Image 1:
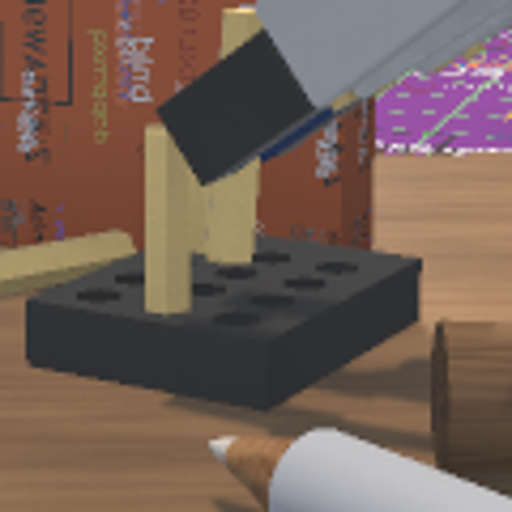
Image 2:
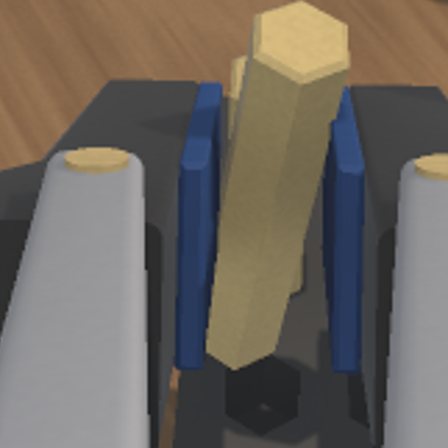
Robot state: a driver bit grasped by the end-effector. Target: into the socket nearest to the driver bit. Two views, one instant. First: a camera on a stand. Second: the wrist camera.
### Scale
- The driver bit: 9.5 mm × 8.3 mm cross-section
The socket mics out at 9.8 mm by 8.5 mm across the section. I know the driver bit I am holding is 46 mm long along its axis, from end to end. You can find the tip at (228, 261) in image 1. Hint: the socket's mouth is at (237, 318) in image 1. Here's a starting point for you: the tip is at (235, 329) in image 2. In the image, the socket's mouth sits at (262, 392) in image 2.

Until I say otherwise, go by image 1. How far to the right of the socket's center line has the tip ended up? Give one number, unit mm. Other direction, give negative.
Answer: -1.6
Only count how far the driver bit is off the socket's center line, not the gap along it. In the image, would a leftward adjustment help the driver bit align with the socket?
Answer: No
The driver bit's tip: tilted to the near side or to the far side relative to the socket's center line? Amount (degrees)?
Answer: 6° to the near side
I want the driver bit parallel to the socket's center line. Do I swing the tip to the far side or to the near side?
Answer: far side
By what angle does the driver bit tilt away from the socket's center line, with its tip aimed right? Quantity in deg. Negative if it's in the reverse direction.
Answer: -4
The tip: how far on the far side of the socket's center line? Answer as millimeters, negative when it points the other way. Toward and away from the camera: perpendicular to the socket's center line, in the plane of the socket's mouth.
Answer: -2.5
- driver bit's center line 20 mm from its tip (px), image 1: (236, 153)
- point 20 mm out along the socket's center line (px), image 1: (238, 214)
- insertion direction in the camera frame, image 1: [0.00, 0.97, 0.24]
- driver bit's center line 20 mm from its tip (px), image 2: (261, 216)
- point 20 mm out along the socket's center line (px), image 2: (264, 287)
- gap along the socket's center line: 11.7 mm
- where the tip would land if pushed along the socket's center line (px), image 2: (235, 389)
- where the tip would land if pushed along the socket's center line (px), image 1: (228, 322)
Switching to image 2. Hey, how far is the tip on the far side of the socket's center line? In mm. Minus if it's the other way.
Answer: 0.4
